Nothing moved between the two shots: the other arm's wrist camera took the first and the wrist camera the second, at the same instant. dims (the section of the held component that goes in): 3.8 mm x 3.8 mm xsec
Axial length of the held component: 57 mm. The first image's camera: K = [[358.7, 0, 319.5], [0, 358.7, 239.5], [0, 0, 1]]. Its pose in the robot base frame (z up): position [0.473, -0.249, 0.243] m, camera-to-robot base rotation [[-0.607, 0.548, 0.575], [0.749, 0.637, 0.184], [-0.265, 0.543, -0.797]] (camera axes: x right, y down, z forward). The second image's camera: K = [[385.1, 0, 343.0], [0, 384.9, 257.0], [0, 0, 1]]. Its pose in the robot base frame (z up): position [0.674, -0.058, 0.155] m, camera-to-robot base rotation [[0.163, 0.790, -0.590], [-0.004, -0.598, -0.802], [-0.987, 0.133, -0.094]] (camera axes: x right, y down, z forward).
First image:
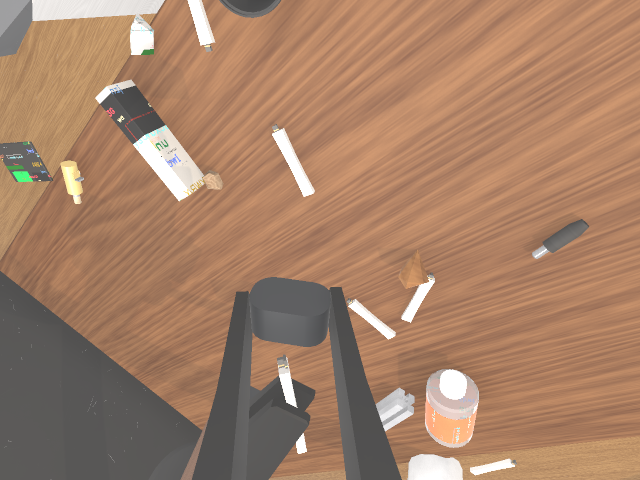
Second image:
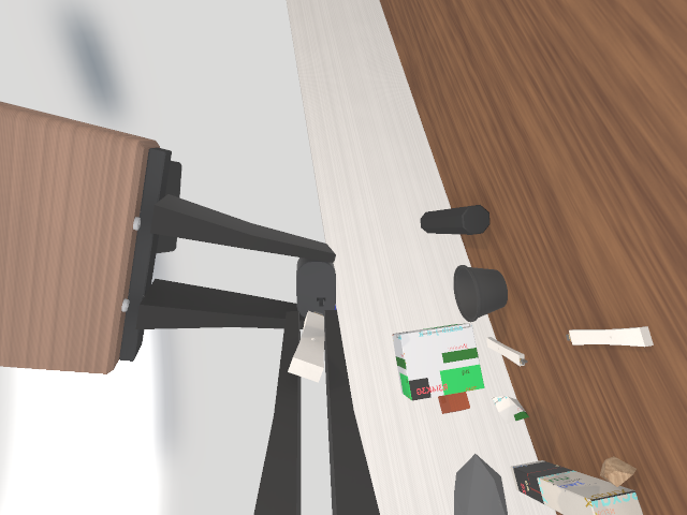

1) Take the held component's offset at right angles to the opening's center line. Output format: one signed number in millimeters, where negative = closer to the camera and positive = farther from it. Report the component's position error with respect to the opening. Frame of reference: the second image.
-2.3
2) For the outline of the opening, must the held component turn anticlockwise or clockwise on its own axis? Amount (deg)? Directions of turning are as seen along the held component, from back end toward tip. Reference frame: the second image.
Can't tell exactly from this view: probably between 11° anticlockwise and 42° anticlockwise. A closer look or another angle would help.
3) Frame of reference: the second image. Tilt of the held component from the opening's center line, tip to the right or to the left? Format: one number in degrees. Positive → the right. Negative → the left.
+4
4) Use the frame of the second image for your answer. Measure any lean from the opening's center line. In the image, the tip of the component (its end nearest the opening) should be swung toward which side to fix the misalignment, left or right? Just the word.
left
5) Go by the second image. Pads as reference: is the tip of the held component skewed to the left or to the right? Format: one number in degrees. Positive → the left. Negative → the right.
-4
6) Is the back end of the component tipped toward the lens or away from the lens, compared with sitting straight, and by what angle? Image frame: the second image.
Toward the lens, 12°
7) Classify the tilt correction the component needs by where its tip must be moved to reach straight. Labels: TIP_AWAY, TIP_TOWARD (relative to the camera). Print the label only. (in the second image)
TIP_TOWARD
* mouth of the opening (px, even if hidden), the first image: (277, 319)
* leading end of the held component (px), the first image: (281, 358)
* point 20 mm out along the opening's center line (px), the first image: (278, 353)
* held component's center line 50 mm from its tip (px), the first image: (298, 435)
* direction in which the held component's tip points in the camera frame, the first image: [-0.12, -0.89, -0.45]
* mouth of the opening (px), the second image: (321, 302)
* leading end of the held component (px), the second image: (317, 316)
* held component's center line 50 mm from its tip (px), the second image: (307, 360)
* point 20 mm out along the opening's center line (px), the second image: (323, 321)
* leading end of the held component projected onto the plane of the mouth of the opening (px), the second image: (315, 298)
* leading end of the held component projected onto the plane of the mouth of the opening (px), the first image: (281, 325)
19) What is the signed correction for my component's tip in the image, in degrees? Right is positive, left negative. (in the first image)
9°
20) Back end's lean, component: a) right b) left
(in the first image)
a
